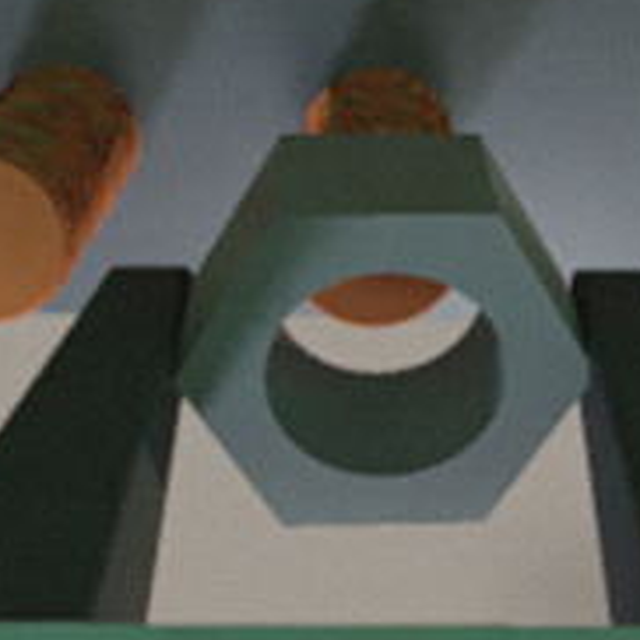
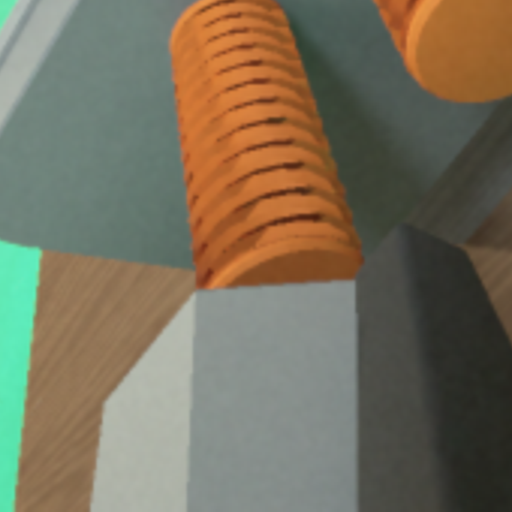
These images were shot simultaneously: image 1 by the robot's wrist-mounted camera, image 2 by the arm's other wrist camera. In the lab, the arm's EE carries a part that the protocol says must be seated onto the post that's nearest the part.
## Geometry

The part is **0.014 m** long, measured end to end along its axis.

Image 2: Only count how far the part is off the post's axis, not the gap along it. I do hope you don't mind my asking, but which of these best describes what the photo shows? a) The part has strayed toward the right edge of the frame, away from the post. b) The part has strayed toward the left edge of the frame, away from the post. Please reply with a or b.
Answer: b

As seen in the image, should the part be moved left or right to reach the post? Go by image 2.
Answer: Right

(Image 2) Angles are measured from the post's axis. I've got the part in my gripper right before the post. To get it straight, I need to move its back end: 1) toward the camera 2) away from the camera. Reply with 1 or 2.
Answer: 2

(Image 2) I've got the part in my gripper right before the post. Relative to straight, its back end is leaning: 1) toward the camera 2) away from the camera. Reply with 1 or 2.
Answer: 1

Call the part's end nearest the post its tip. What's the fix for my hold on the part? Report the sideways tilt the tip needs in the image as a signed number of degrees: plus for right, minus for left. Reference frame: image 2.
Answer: -8.6°

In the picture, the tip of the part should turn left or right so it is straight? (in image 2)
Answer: left
